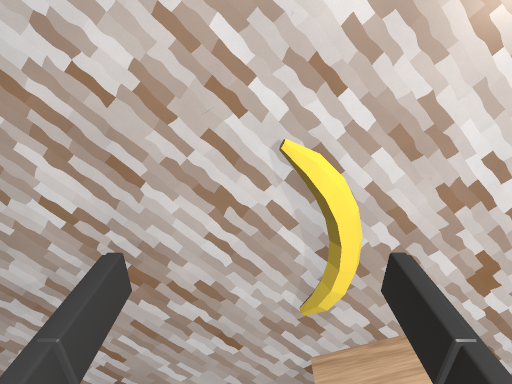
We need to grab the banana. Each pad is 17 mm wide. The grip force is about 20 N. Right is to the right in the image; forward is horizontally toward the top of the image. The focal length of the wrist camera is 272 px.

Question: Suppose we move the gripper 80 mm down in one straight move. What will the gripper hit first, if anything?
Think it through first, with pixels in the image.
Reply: Path of the gripper's tip: (256, 272) to (256, 190)
Height above the table: 122 mm to 41 mm
Nothing is in the way.
Answer: Nothing
